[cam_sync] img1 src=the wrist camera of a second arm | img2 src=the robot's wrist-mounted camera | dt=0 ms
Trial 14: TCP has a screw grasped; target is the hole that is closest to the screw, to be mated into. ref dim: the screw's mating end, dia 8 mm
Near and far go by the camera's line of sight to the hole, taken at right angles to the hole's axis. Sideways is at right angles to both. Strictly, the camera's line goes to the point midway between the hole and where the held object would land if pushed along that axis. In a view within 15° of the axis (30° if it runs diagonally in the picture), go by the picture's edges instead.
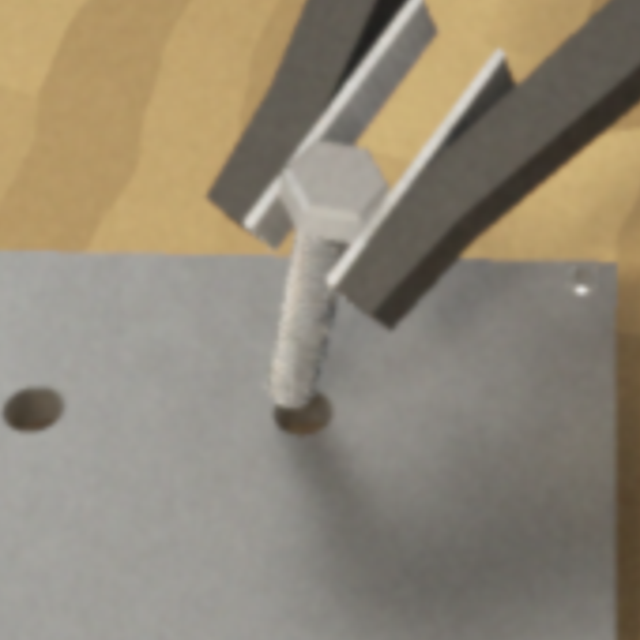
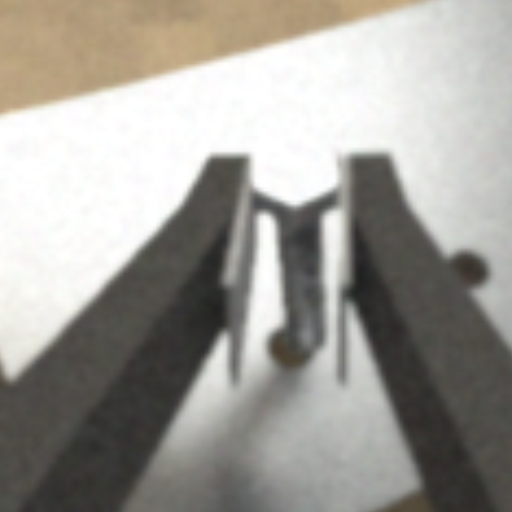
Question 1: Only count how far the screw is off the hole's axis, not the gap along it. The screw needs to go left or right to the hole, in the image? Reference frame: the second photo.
Left

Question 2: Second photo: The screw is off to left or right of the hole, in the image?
Right

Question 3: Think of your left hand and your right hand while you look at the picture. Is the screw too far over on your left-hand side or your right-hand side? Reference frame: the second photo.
It's too far over on the right-hand side.

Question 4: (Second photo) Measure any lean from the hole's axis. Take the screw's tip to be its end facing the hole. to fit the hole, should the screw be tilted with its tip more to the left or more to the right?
left

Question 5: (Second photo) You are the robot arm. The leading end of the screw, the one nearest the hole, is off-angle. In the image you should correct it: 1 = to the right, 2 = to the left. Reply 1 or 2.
2
